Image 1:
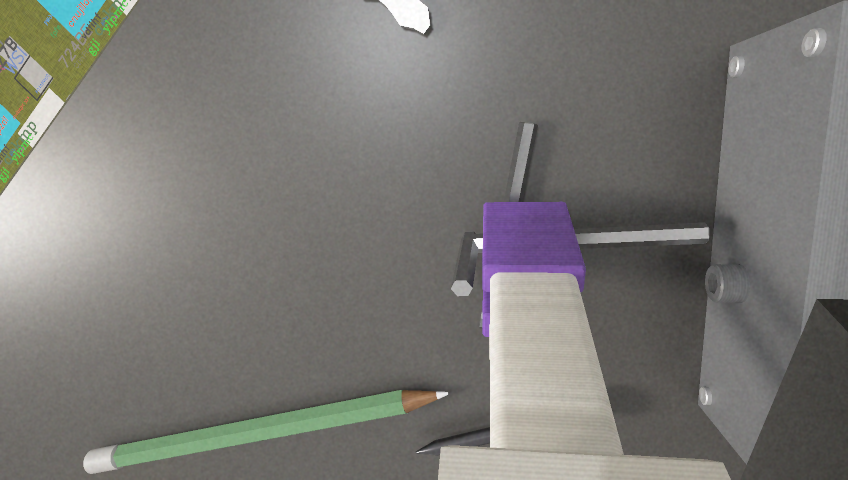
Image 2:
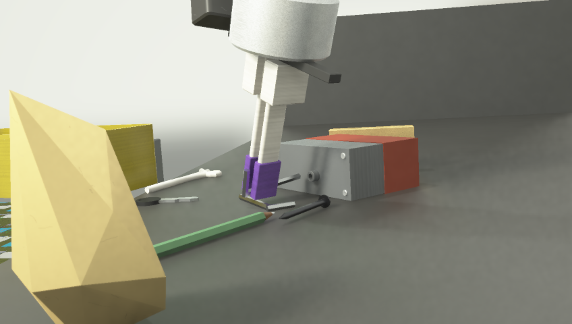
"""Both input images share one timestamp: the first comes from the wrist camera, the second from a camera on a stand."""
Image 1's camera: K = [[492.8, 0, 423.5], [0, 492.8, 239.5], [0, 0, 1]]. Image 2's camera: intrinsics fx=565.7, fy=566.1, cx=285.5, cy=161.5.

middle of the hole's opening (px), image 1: (712, 283)
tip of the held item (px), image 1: (706, 232)
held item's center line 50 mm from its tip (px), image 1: (488, 242)
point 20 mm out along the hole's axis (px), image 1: (623, 282)
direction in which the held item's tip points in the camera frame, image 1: [0.97, -0.05, -0.22]
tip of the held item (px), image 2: (299, 176)
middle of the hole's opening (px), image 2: (310, 176)
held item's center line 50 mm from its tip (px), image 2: (250, 191)
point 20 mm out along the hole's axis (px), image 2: (290, 180)
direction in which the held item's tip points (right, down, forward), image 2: [0.74, -0.22, 0.63]
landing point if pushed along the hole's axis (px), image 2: (301, 175)
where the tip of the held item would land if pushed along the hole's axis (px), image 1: (716, 232)

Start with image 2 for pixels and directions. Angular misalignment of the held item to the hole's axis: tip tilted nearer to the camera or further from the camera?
further

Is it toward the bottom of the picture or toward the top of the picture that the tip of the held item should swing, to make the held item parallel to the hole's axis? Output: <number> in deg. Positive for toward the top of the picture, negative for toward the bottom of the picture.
-6

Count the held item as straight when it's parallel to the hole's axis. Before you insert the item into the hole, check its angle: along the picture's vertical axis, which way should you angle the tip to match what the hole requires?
Down

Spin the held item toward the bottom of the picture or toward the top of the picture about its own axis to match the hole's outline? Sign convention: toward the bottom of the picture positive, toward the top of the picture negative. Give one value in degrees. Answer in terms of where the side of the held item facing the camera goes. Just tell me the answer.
-19

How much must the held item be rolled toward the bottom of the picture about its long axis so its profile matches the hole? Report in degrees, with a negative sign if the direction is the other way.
-19

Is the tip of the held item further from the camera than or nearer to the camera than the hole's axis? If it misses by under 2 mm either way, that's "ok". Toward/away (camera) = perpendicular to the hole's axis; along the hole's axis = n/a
further

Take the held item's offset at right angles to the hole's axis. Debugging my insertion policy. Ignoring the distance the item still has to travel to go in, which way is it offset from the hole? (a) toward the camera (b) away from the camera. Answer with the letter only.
b
